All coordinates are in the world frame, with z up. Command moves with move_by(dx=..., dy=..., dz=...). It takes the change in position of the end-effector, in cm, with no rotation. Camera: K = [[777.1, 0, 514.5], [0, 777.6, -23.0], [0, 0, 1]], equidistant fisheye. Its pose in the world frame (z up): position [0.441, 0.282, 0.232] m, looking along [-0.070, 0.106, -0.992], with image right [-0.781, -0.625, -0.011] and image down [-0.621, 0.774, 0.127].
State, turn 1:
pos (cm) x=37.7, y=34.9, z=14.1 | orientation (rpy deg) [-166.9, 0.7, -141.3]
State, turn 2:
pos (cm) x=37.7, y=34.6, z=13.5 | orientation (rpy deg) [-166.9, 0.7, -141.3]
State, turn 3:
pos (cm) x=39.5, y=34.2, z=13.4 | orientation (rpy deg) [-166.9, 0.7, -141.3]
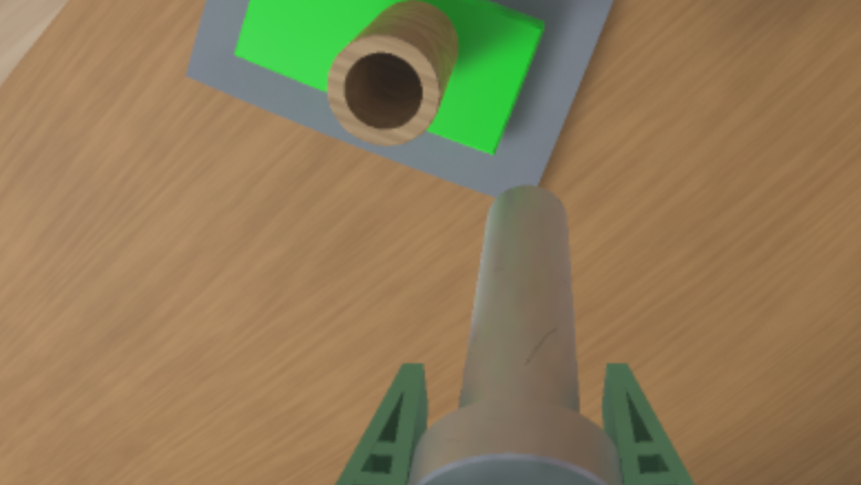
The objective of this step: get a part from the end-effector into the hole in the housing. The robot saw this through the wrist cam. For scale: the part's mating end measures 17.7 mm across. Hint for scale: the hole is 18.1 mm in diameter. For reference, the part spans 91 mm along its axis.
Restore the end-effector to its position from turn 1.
move_by(dx=-1.8, dy=0.7, dz=0.7)

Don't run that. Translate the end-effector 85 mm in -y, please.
move_by(dx=0.0, dy=-8.5, dz=0.0)
